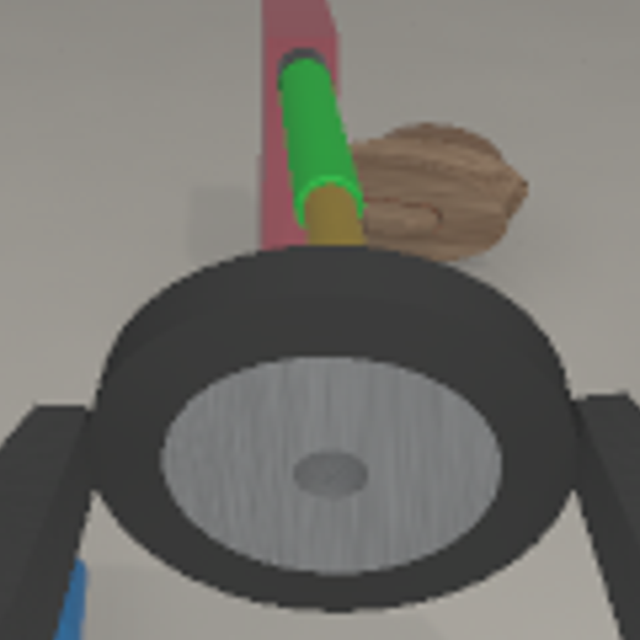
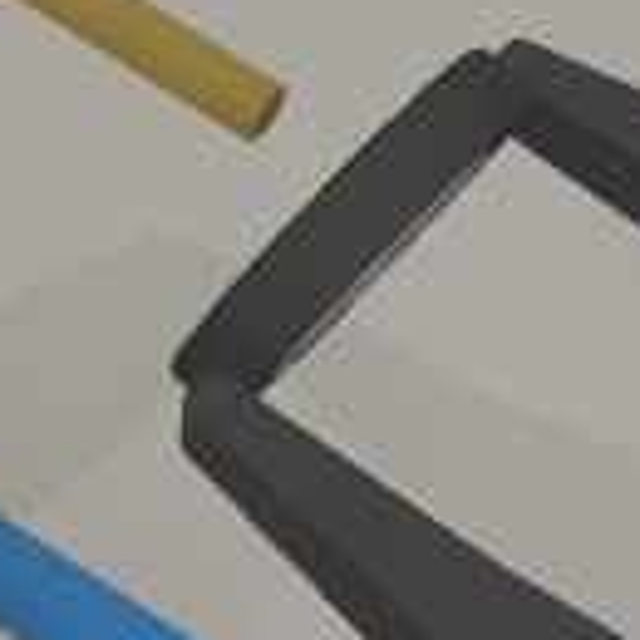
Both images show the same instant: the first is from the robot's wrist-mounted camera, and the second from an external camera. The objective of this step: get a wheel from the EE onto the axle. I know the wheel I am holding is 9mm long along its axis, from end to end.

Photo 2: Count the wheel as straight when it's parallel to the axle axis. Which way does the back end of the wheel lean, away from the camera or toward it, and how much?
Away from the camera, 8 degrees.
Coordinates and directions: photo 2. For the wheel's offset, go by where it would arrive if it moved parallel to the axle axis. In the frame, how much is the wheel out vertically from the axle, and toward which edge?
5.8 mm, toward the bottom edge
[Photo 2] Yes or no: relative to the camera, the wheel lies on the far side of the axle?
Yes
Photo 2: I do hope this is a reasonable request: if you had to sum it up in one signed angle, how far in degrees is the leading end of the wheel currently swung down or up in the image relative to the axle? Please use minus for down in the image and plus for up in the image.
+12°
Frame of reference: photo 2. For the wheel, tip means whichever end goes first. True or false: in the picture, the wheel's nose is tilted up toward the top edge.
True
